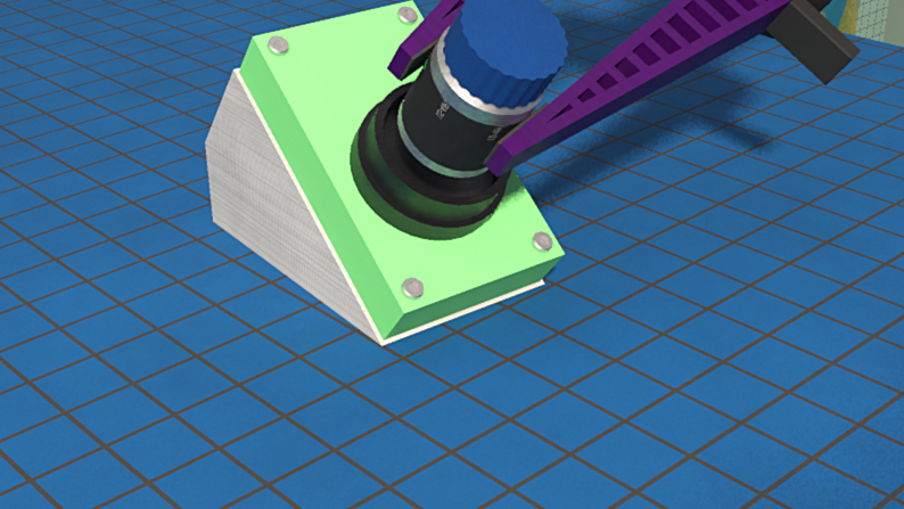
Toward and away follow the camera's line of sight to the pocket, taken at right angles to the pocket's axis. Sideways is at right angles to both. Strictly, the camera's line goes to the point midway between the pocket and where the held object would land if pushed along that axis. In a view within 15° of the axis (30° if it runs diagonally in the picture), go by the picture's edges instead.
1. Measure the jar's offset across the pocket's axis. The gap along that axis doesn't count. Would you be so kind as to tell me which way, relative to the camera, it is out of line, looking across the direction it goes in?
Toward the camera

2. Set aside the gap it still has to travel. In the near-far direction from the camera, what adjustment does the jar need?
Move it farther from the camera.

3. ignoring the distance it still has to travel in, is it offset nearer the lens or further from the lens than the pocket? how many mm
nearer the lens, 2.2 mm
